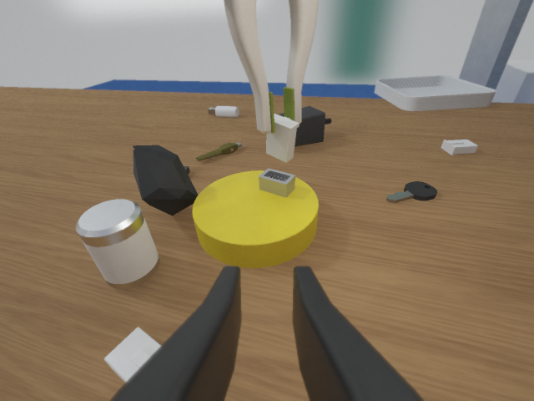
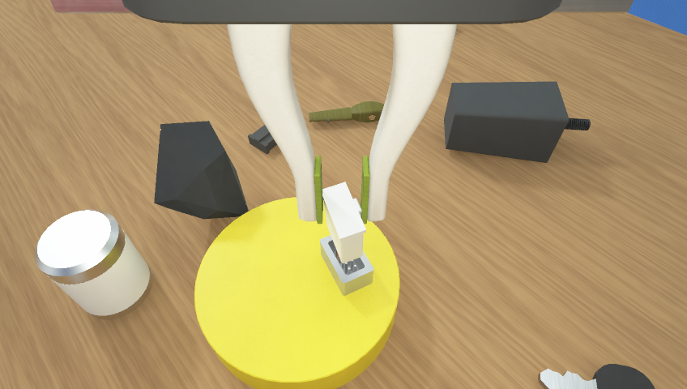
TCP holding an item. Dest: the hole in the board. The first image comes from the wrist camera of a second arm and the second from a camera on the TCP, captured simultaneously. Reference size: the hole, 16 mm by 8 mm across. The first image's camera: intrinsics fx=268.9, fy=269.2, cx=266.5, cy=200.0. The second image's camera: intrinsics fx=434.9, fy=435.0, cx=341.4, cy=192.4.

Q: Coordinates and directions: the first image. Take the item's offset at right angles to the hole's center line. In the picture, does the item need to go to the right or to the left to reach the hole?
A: It needs to go to the left.
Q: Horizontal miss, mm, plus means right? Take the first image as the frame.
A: 1.8 mm
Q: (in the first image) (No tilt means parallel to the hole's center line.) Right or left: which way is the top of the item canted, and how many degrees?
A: Right, 4 degrees
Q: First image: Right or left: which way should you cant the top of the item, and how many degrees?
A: Left, 4 degrees
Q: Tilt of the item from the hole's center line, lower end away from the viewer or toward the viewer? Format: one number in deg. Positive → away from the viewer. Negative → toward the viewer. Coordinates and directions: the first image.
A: 9
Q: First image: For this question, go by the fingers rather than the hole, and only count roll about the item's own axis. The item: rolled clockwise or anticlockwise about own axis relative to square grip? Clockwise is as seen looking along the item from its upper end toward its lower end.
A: Anticlockwise
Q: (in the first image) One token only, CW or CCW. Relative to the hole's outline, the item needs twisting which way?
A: CCW
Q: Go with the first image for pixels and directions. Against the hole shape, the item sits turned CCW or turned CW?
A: CW
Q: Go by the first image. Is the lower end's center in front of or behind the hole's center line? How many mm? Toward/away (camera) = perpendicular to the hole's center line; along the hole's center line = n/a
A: 3.7 mm in front
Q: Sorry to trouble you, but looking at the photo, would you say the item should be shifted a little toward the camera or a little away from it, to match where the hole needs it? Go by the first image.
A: away
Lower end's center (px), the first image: (279, 155)
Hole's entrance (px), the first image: (276, 175)
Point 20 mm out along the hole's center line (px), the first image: (276, 146)
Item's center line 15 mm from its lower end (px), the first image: (281, 133)
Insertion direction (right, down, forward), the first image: [0.04, 0.82, 0.57]
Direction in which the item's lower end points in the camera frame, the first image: [-0.03, 0.72, 0.69]
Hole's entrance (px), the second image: (346, 254)
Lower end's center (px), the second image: (344, 239)
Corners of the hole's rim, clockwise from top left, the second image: (327, 242), (346, 234), (365, 267), (346, 275)
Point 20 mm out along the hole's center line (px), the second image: (345, 223)
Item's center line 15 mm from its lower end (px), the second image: (343, 220)
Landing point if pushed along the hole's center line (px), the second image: (344, 264)
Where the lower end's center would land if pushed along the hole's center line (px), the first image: (279, 178)
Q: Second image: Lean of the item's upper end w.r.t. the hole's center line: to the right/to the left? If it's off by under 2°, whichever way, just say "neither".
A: neither
